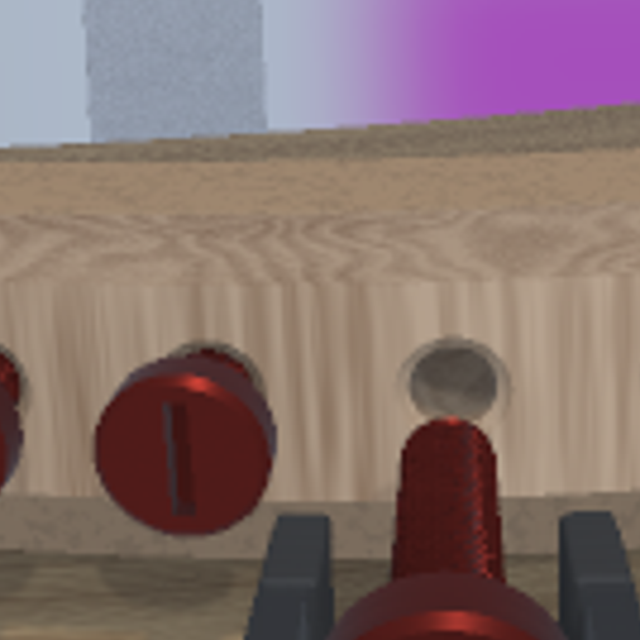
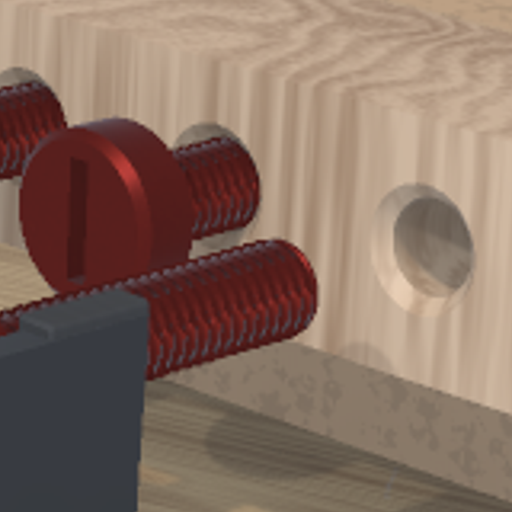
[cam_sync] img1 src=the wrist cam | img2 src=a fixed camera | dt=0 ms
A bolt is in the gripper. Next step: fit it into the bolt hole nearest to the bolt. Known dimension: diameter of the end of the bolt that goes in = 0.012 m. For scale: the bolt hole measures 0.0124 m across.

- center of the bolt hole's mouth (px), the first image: [453, 391]
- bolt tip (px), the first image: [447, 458]
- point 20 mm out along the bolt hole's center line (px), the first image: [454, 446]
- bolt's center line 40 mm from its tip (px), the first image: [446, 613]
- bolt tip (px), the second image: [283, 287]
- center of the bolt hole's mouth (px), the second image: [421, 250]
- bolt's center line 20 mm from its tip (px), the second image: [163, 321]
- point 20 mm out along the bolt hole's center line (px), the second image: [312, 282]
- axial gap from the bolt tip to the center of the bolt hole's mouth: 24.1 mm
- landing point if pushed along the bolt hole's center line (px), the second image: [416, 248]
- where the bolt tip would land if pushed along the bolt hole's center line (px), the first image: [447, 391]
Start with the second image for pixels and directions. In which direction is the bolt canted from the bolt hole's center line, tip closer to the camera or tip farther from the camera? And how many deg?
closer, 0.3°
